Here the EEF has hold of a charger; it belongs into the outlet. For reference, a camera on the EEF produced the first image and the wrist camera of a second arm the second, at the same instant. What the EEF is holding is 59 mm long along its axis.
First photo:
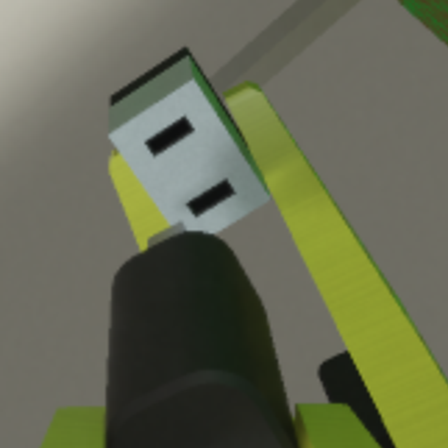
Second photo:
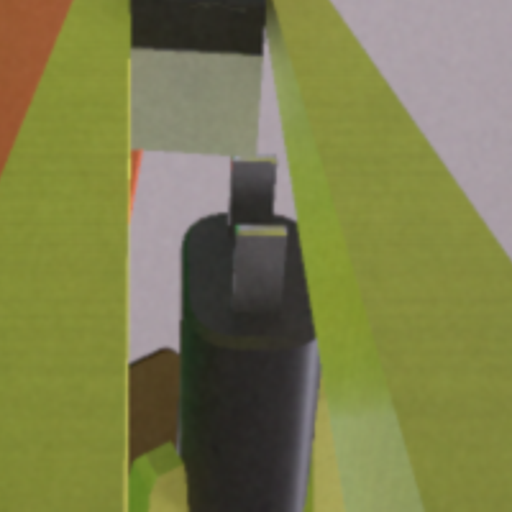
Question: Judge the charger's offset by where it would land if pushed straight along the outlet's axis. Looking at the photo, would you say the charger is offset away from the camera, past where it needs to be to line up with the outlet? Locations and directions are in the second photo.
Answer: No

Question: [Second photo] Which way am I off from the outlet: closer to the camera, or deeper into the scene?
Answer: Closer to the camera.

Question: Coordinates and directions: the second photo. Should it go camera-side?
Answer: No.

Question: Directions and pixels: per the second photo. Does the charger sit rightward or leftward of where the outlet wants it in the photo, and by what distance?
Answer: Rightward, 8.8 mm

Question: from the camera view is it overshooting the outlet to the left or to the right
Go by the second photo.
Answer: to the right
